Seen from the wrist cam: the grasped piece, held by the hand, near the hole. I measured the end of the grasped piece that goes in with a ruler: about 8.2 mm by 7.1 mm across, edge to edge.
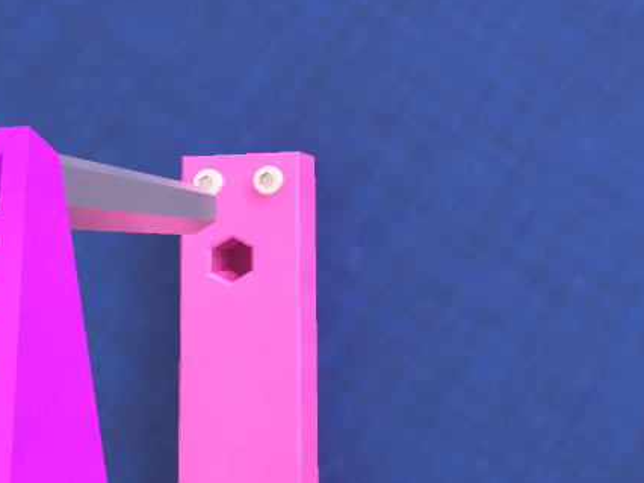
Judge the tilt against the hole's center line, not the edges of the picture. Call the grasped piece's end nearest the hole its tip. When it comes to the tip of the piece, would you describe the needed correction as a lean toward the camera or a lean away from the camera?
Toward
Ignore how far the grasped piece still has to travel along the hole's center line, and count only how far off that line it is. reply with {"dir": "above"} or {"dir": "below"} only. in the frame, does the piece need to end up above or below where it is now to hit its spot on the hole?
{"dir": "below"}
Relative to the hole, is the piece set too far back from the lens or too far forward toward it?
Too far forward toward the lens, 3.1 mm.
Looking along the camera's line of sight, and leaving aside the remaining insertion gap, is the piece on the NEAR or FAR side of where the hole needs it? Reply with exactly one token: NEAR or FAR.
NEAR
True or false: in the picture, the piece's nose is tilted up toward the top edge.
False
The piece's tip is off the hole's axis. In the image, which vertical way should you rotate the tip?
Up
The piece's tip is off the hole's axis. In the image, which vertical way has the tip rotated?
Down
